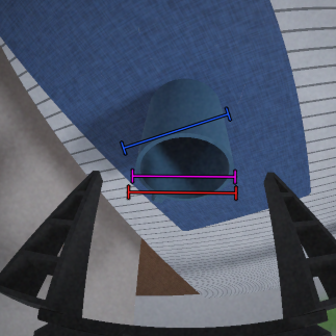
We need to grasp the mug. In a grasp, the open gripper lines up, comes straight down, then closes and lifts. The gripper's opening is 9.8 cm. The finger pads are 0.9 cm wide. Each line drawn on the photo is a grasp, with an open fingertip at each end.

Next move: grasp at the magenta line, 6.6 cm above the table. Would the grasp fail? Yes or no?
No
